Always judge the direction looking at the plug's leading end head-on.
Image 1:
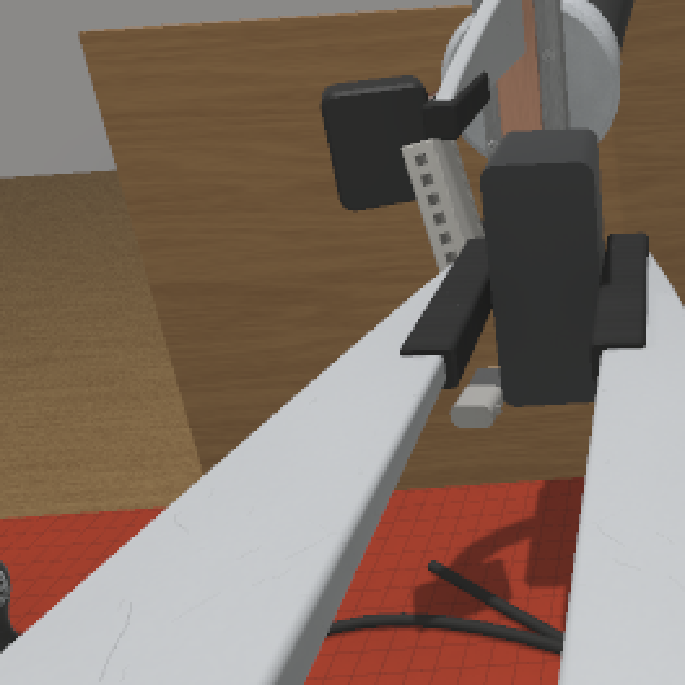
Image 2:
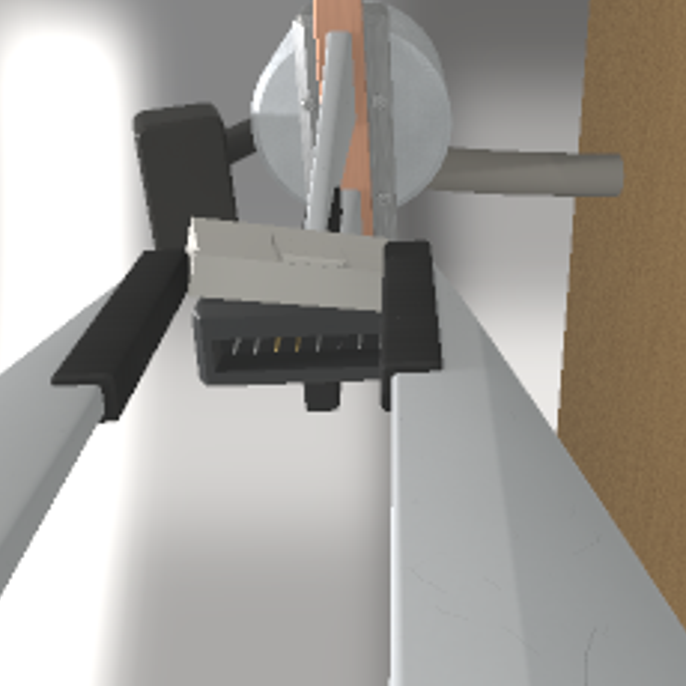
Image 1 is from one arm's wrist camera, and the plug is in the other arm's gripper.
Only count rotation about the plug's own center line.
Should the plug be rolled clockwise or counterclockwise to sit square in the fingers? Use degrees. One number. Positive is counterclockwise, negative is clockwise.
-15
